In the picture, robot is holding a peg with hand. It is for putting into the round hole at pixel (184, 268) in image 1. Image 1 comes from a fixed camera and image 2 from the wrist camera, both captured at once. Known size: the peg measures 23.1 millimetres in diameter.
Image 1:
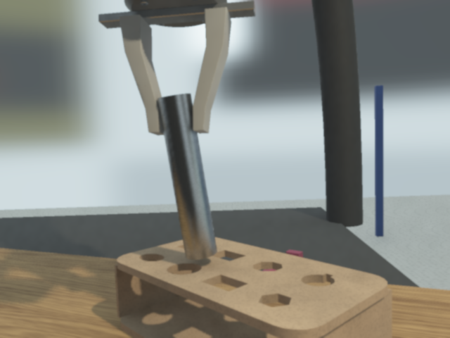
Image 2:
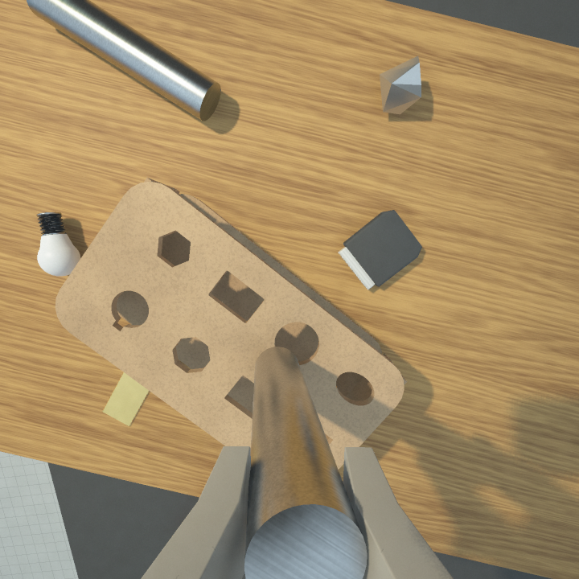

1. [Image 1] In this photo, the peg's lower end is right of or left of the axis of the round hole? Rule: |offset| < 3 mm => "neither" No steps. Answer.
Right
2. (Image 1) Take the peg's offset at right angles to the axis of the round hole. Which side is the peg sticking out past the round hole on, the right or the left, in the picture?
right
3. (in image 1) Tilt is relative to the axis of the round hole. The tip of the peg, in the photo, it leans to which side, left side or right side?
right
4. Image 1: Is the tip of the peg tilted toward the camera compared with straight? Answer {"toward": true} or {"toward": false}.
{"toward": false}
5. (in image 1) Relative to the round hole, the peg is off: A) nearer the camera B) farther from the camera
B
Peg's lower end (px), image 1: (201, 253)
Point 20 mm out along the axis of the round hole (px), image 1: (183, 240)
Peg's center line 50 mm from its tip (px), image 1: (189, 186)
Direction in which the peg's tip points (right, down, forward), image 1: [0.16, 0.98, 0.14]
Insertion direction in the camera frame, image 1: [0.04, 1.00, 0.09]
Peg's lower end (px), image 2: (276, 368)
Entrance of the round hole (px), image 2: (296, 343)
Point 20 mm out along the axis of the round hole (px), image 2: (296, 356)
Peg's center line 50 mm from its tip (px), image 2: (283, 411)
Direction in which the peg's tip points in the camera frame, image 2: [-0.09, -0.09, 0.99]
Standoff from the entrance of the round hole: 8 mm
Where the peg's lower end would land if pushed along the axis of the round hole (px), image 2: (277, 362)
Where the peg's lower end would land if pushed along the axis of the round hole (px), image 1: (201, 263)
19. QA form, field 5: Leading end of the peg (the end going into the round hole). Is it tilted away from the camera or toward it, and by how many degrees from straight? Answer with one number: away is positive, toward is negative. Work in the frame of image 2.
4°
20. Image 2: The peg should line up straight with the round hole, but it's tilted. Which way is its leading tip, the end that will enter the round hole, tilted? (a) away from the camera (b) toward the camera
a
